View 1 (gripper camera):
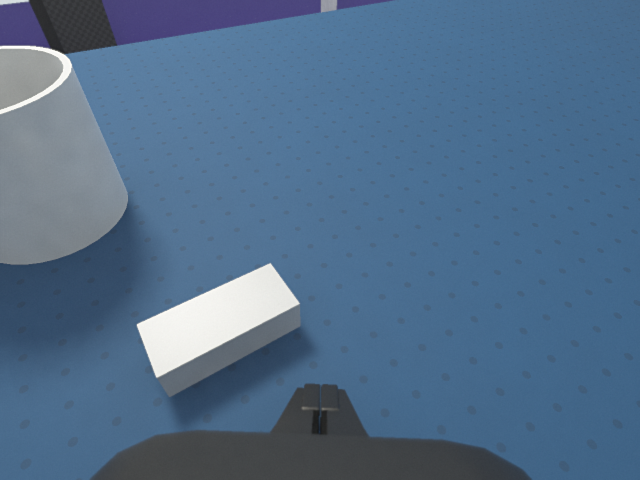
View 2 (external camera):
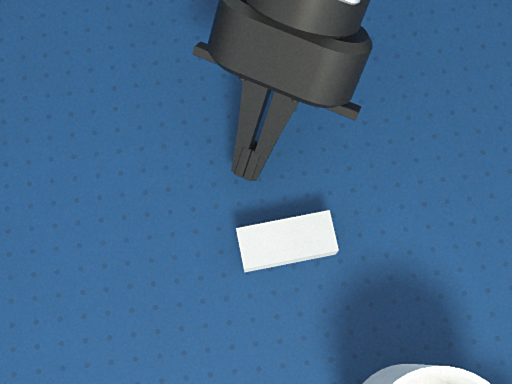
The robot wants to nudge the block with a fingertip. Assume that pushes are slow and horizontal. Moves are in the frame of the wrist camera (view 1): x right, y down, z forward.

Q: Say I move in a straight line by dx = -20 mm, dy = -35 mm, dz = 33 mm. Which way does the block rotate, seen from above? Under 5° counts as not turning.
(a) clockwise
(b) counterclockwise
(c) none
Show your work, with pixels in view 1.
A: The push goes from (320, 402) to (277, 298).
In view 1, it goes mostly up.
The center of mass is at (223, 325).
The push's line passes right of the center of mass.
Pushing up, right of the center of mass, turns it counterclockwise.
Answer: b
